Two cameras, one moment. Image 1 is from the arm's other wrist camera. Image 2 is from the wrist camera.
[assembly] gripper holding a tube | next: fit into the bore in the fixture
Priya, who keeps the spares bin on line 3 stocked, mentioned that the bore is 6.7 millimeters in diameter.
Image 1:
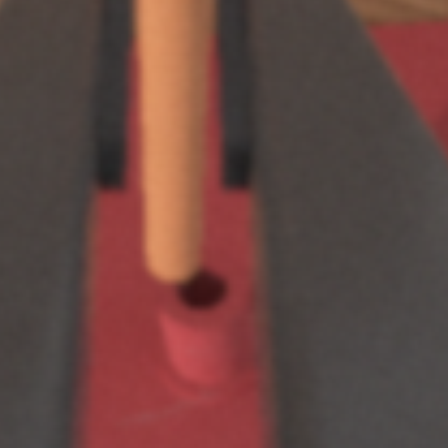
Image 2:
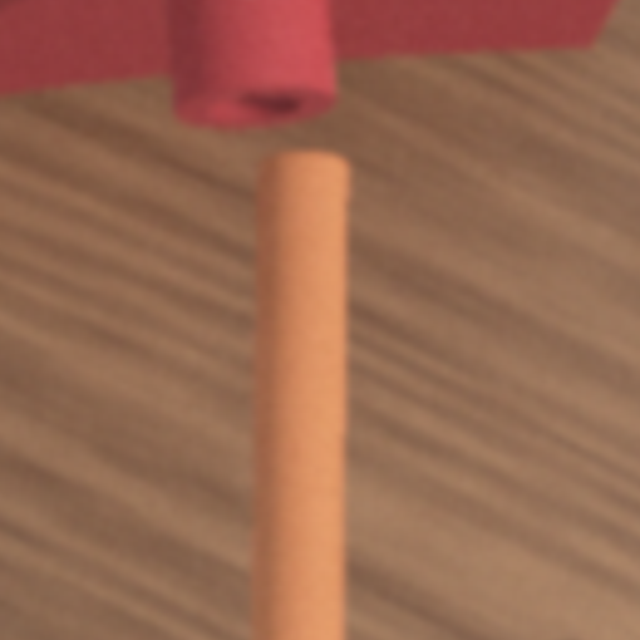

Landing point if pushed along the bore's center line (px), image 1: (177,272)
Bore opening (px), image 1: (201,286)
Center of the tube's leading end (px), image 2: (301,164)
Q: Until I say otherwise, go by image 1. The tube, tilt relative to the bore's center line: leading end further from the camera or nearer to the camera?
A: Further
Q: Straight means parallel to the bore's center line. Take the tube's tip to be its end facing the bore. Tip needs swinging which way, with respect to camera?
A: Toward the camera.
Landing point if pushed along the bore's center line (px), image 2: (297,112)
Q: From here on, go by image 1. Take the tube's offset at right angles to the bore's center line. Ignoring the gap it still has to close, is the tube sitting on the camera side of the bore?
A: No
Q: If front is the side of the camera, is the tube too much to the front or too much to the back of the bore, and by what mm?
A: Too much to the back, 2.7 mm.
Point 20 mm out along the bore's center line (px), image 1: (187,209)
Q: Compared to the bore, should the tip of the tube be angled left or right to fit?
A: Right.
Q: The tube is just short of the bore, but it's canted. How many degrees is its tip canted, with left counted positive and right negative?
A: +5°
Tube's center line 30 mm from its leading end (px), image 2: (297,561)
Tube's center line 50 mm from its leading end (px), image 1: (174,37)
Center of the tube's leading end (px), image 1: (174,257)
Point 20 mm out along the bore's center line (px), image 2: (278,371)
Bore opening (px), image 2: (255,108)
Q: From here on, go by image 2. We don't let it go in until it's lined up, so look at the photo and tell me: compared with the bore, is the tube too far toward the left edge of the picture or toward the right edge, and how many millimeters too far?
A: Toward the right edge, 3.0 mm
